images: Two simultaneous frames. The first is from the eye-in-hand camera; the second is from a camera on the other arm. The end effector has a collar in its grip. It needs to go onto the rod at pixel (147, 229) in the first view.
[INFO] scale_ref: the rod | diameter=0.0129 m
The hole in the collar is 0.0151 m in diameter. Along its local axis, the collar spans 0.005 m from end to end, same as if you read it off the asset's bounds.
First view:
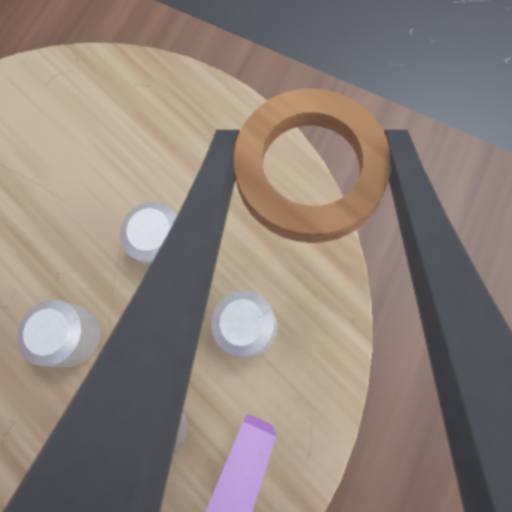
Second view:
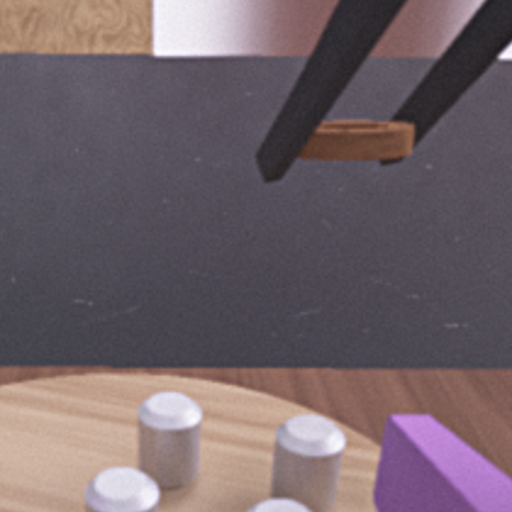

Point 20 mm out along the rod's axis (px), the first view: (124, 208)

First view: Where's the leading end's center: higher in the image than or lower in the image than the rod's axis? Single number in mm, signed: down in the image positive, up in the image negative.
-0.3
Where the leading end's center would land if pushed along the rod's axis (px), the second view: (317, 368)
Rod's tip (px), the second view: (169, 403)
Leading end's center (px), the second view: (344, 153)

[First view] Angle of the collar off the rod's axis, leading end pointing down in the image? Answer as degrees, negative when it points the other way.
7
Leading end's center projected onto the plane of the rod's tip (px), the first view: (311, 227)
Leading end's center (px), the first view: (311, 169)
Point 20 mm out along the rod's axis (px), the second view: (170, 312)
